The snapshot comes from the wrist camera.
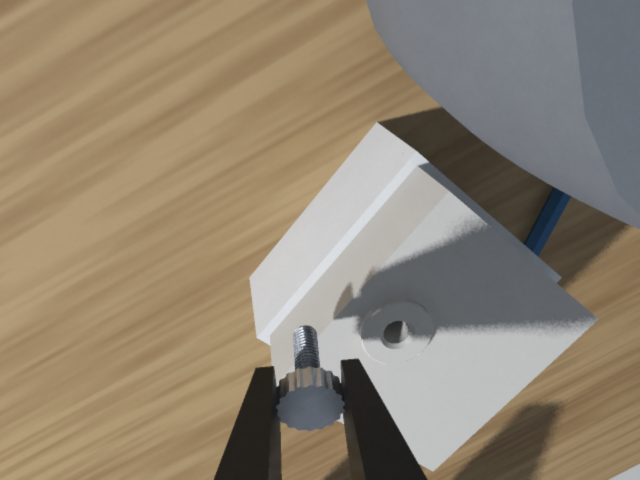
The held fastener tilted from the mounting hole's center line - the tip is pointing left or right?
right

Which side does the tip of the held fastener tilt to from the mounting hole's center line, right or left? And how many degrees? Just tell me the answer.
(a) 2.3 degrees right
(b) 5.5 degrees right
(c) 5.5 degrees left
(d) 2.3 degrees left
b

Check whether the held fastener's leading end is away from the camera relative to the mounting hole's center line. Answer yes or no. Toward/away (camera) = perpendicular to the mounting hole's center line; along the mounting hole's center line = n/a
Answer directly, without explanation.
no

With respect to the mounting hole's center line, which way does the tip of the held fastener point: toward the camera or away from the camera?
toward

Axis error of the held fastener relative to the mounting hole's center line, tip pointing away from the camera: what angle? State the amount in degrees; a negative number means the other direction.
-6.8

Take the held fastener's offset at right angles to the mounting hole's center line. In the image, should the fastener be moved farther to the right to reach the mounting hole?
Yes

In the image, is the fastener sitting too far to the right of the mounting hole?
No

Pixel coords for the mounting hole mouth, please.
[397, 334]

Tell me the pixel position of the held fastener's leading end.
[304, 333]

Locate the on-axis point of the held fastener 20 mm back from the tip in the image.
[309, 399]

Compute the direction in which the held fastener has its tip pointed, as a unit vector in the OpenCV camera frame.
[-0.08, -0.53, 0.85]

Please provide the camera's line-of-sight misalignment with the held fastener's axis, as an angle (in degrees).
43.2 degrees

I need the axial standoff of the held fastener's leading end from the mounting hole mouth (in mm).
4.4 mm

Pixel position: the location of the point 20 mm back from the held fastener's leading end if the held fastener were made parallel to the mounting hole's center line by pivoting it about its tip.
[315, 389]

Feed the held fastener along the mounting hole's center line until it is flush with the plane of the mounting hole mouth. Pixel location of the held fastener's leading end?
[303, 323]
